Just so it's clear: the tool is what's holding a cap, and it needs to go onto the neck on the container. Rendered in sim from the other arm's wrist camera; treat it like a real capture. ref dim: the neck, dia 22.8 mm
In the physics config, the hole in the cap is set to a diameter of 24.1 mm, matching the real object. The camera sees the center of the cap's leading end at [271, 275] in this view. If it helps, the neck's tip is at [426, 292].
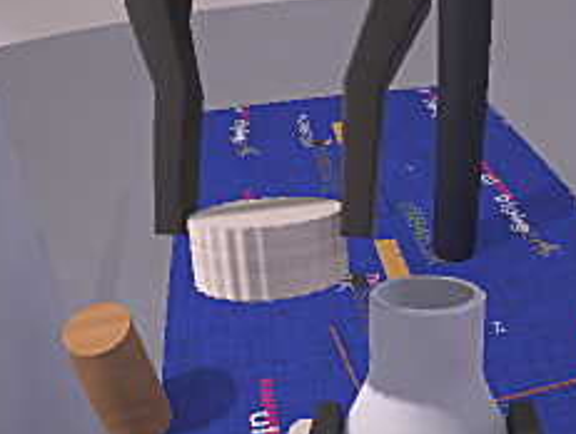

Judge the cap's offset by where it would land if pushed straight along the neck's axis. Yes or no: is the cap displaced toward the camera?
Yes

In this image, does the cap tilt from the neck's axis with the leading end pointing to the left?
No

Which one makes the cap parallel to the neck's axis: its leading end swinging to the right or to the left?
Left

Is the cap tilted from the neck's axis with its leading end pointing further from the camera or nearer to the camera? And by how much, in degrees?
0 degrees

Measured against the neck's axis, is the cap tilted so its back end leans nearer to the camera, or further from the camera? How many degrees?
0 degrees

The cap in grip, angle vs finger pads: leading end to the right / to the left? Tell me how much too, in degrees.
2 degrees right

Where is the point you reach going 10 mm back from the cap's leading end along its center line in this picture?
[266, 222]

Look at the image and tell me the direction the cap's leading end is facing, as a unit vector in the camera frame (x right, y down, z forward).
[0.04, 0.98, 0.21]

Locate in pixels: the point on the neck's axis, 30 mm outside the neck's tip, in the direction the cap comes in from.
[427, 137]

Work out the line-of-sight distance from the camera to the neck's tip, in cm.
11.5 cm

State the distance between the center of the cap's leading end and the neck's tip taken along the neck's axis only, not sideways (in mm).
5

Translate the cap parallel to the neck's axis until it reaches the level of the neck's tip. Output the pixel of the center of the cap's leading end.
[273, 300]
